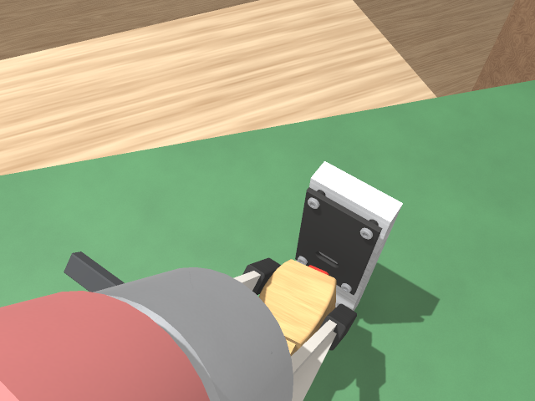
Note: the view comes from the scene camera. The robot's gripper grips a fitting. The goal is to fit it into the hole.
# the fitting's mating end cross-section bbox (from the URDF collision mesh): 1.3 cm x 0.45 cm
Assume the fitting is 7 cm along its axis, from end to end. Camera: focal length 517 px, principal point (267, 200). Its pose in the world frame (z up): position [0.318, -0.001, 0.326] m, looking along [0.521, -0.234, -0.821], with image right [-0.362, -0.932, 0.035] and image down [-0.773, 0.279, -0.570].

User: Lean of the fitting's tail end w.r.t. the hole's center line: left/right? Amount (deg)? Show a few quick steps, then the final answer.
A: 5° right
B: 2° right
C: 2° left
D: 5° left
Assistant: Leading end at (318, 270)
30 mm back along its center line: (293, 314)
If it were straight, that would be at (289, 311)
The difference has a component of 5.0 px right
At about 1.91 px/mm, that's 5.0 / 1.91 = 2.6 mm
Its tail end leans asin(2.6 / 30) = 5° that way, so its leading end points left
Answer: A
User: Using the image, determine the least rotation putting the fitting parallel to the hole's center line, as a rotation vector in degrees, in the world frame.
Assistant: [1, 1, -5]
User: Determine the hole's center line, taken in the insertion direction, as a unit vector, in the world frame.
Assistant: [0.56, -0.83, 0.00]
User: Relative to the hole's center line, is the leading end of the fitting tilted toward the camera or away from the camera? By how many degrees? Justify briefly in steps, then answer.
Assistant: Leading end at (318, 270)
30 mm back along its center line: (293, 314)
If it were straight, that would be at (289, 311)
The difference has a component of 0.2 px away from the camera
At about 0.68 px/mm, that's 0.2 / 0.68 = 0.3 mm
Its tail end leans asin(0.3 / 30) = 1° that way, so its leading end points toward the camera
Answer: toward, 1°
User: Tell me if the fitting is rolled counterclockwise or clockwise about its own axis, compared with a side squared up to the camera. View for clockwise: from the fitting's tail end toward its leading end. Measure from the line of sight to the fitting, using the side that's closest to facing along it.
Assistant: counterclockwise
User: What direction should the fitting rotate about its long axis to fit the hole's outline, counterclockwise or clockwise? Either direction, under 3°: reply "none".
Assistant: clockwise
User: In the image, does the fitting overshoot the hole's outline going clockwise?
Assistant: No.
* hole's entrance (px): (326, 259)
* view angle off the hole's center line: 62°
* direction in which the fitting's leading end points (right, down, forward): [0.50, -0.72, 0.49]
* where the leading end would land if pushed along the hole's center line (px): (325, 260)
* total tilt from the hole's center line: 5°
